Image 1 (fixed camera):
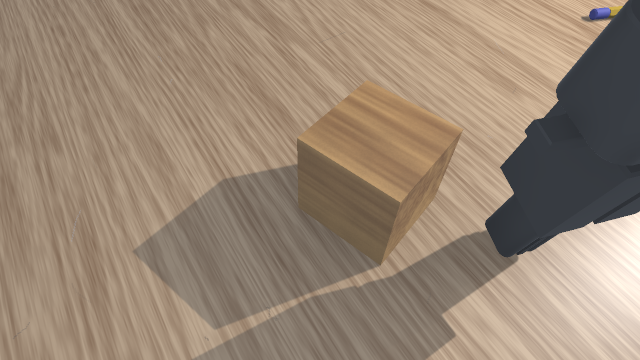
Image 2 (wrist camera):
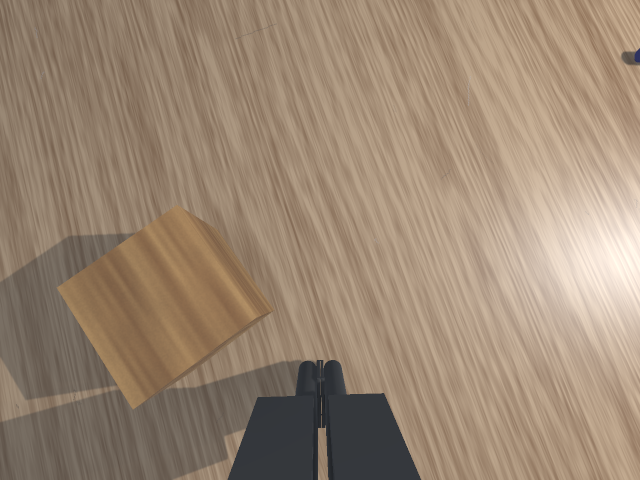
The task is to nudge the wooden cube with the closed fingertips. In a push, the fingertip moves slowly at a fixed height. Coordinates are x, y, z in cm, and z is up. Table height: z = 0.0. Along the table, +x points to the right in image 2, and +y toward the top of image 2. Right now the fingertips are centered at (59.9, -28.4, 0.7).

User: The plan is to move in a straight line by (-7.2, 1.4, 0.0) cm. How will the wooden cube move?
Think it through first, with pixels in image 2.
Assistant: The push goes from (320, 381) to (168, 350).
In image 2, it goes mostly left.
The center of mass is at (183, 300). Projected to the push's height, it's at (199, 299).
The push's line passes below the center of mass.
Pushing left, below the center of mass, turns it clockwise.
Answer: It slides, and turns clockwise by about 40° (seen from above).
